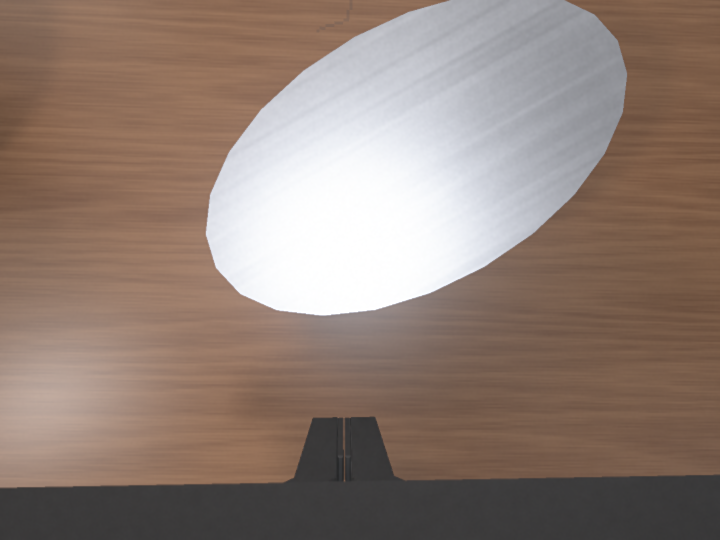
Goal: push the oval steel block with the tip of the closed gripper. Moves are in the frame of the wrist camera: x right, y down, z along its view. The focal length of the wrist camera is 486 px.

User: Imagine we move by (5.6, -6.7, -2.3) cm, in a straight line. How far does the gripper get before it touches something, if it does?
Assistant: About 4.1 cm

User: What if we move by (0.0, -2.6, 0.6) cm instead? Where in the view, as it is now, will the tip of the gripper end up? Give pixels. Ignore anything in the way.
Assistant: (345, 326)
